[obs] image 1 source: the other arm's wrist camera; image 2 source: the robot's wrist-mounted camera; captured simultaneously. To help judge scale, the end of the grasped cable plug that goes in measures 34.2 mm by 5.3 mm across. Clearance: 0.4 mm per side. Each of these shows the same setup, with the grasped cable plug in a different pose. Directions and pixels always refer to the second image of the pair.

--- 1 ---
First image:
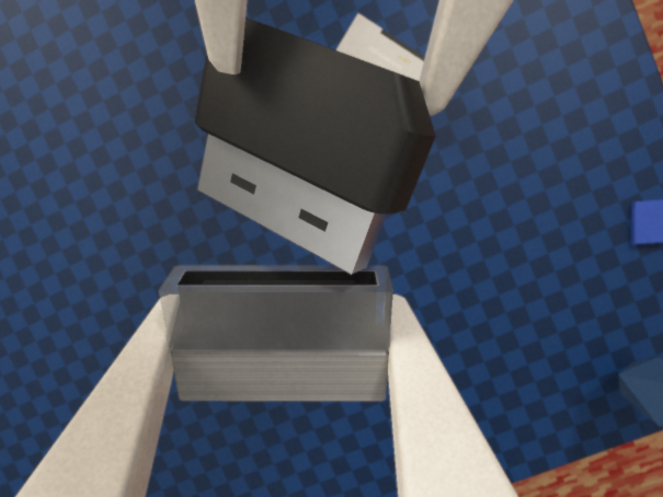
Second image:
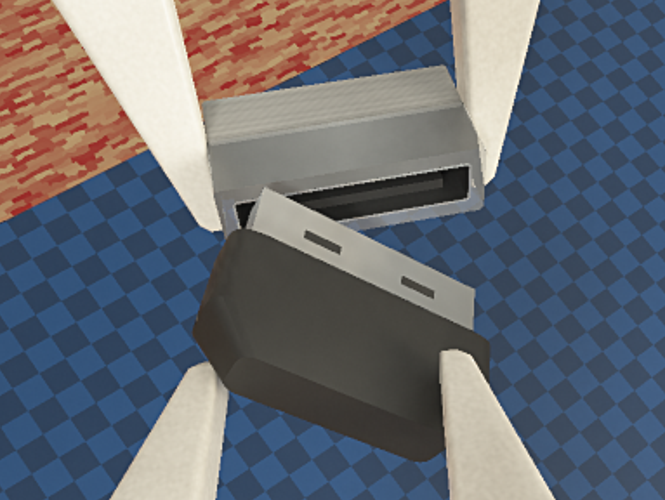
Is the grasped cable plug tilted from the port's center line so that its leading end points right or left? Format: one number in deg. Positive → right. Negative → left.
17.7
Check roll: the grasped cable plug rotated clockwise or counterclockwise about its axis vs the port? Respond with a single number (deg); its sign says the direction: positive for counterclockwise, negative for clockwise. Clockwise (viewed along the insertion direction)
-31.7
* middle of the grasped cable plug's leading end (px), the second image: [367, 251]
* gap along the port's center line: 8.4 mm

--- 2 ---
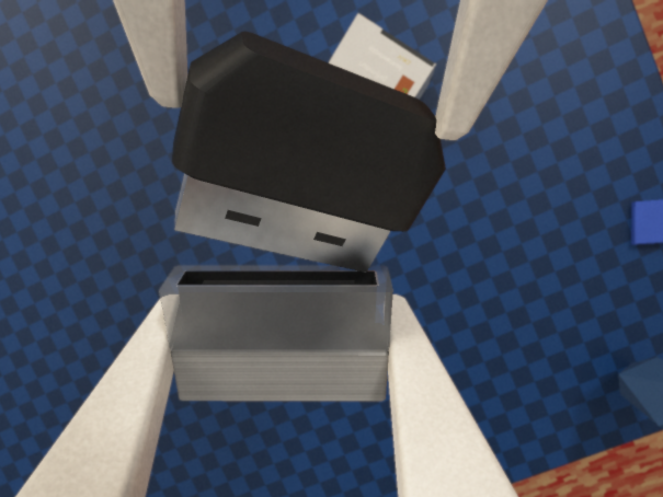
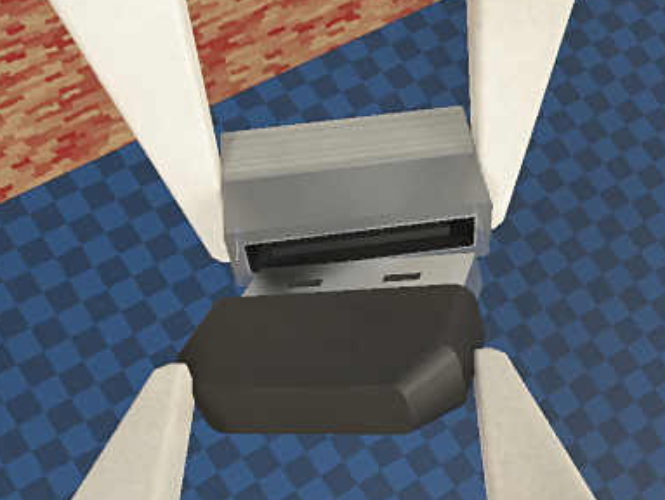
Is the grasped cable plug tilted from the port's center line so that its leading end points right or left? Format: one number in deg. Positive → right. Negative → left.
22.3
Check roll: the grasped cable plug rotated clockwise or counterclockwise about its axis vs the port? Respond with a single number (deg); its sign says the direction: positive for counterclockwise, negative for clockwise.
13.8
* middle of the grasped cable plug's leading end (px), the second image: [368, 275]
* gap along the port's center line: 6.5 mm

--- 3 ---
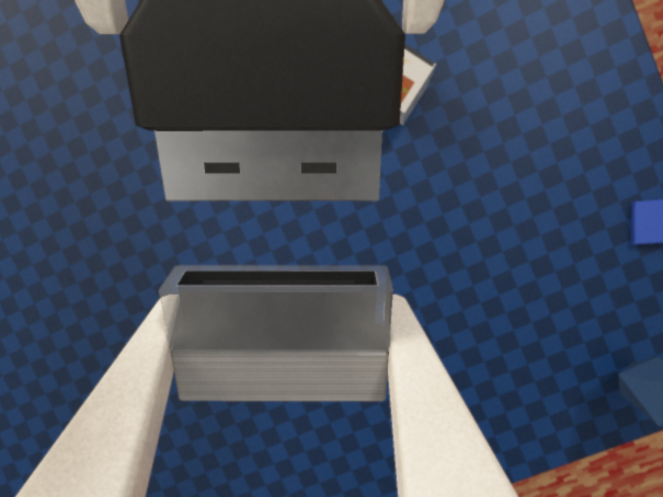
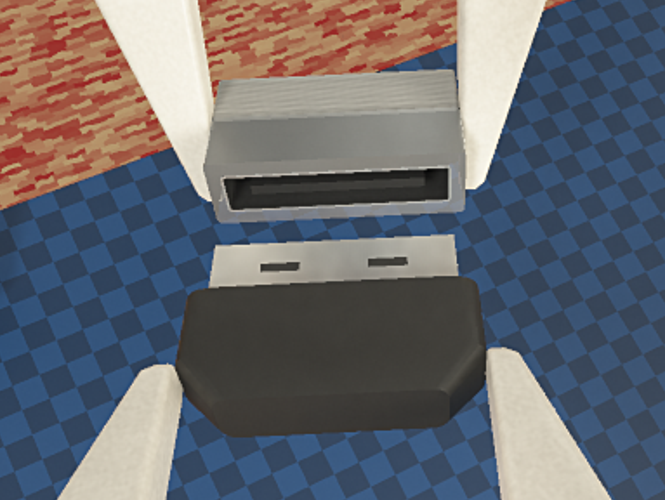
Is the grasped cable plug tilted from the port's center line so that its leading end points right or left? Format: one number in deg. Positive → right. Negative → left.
0.0
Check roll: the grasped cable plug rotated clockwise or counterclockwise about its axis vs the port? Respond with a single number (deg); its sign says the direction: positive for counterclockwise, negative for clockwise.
0.0
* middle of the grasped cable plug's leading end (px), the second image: [336, 253]
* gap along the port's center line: 14.8 mm

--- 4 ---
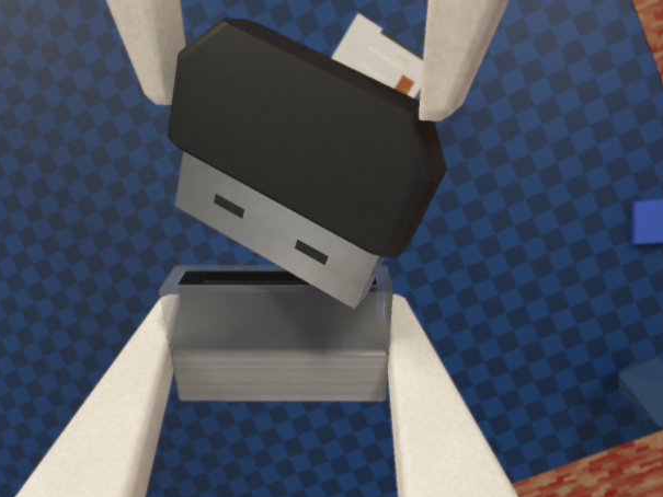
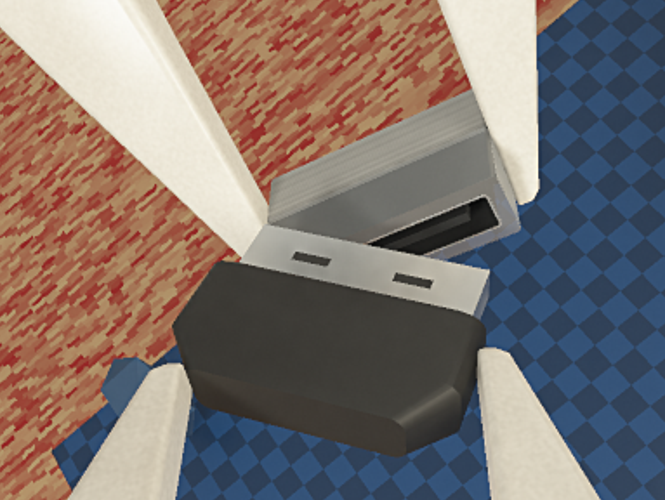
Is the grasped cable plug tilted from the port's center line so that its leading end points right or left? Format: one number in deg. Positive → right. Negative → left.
20.8
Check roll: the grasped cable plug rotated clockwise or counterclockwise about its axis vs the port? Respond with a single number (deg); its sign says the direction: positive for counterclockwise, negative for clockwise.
-24.2
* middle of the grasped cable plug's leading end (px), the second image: [375, 259]
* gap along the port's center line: 7.4 mm

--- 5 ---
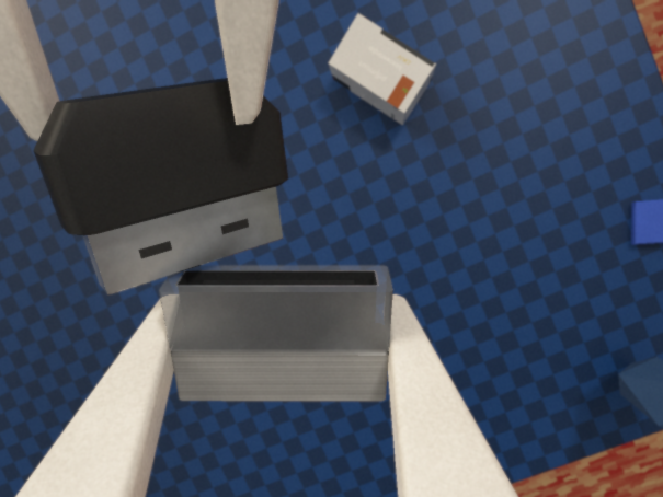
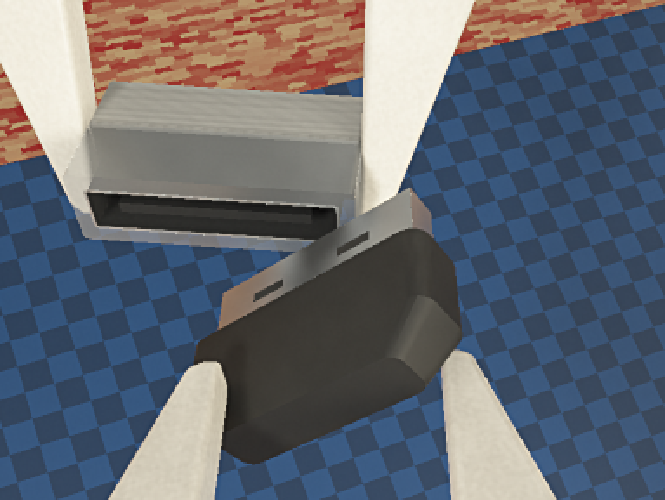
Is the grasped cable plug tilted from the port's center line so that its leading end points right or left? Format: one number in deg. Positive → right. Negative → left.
-4.7
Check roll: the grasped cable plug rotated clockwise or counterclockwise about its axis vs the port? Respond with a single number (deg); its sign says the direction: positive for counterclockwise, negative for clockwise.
35.9
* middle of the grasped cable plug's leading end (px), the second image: [322, 253]
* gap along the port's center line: 1.5 mm
